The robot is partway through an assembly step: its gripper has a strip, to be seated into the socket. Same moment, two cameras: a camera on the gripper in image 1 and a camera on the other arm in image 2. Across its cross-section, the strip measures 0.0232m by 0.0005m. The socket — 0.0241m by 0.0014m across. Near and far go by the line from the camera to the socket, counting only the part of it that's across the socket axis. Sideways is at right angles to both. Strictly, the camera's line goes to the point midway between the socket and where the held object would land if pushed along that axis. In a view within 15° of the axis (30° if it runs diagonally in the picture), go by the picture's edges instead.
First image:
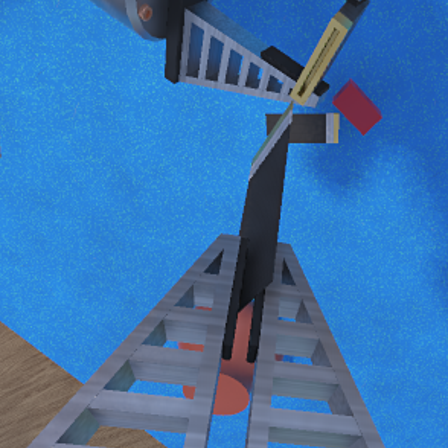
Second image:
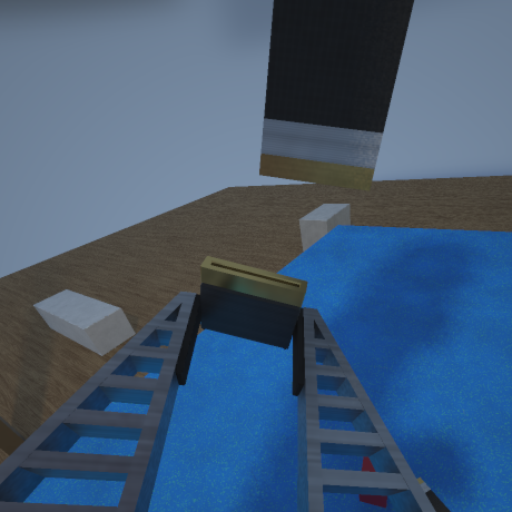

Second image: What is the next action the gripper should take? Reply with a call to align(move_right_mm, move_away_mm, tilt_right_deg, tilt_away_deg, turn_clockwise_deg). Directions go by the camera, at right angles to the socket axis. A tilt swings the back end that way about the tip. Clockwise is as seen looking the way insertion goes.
align(-8.9, 0.1, 5, -18, -5)

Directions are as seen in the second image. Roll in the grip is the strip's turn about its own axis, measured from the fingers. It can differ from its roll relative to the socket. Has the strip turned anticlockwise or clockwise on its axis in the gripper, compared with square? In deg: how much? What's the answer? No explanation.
clockwise, 22.1°
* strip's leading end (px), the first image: [271, 132]
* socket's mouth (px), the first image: [316, 65]
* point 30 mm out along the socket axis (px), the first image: [276, 116]
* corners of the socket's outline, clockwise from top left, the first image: [334, 28], [338, 32], [300, 97], [297, 95]
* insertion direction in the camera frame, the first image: [0.37, -0.74, 0.56]
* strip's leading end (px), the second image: [313, 182]
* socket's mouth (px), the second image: [255, 274]
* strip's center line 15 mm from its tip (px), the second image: [327, 93]
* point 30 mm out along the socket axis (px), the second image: [275, 148]
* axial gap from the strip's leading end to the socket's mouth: 25.6 mm
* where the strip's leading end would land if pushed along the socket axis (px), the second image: [288, 281]
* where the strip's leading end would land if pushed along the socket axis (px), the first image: [304, 89]
